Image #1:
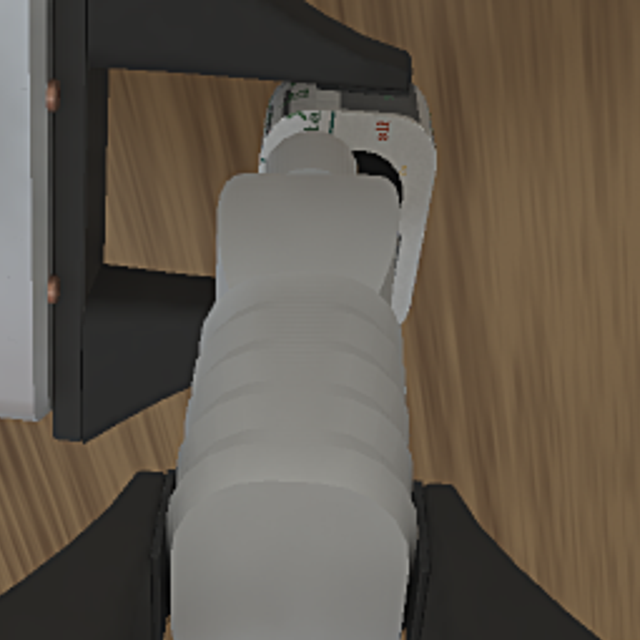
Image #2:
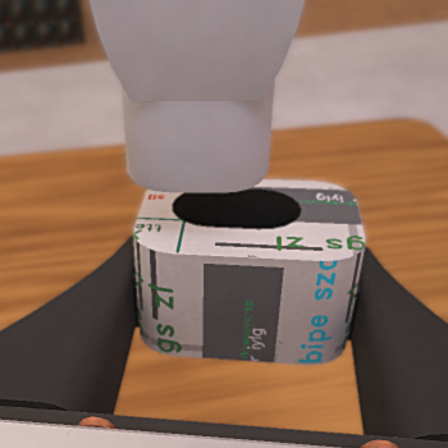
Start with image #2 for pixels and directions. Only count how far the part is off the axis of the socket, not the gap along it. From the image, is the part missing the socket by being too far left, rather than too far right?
Yes

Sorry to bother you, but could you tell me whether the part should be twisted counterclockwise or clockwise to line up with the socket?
Clockwise

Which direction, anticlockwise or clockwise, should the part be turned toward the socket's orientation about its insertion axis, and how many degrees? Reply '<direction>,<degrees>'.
clockwise,4

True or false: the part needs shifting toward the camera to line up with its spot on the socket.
False

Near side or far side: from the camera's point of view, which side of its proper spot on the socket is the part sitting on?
Near side
